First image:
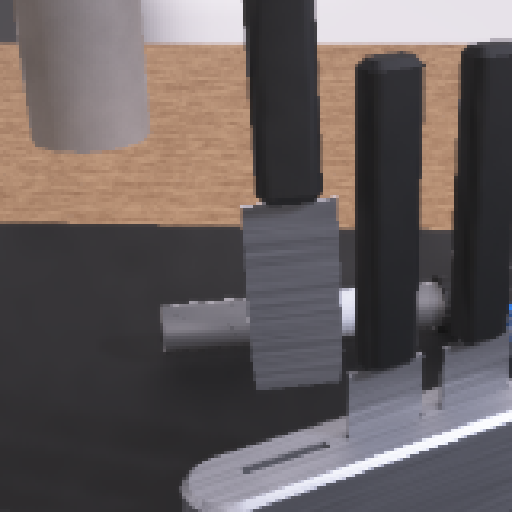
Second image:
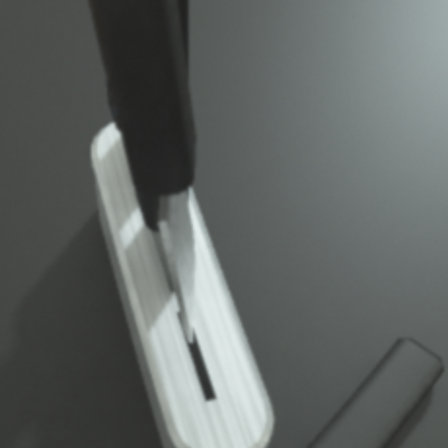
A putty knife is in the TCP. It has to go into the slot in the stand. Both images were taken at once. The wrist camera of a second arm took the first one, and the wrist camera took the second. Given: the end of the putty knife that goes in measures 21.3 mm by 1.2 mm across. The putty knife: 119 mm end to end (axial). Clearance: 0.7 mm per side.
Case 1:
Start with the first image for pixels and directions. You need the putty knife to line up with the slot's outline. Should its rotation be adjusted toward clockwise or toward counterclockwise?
It should be adjusted toward counterclockwise.
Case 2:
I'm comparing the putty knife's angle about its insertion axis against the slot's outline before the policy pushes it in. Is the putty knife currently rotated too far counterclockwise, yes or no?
No.
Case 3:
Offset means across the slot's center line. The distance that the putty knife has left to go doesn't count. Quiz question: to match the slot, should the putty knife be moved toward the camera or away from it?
Toward it
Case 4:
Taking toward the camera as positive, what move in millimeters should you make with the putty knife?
2 mm
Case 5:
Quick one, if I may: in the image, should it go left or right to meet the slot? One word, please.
left
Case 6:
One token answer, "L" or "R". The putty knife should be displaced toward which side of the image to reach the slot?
L
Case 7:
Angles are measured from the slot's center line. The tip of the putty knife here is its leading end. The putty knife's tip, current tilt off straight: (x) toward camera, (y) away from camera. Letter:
x
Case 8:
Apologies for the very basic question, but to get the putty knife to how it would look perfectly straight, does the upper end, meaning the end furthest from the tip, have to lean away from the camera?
No
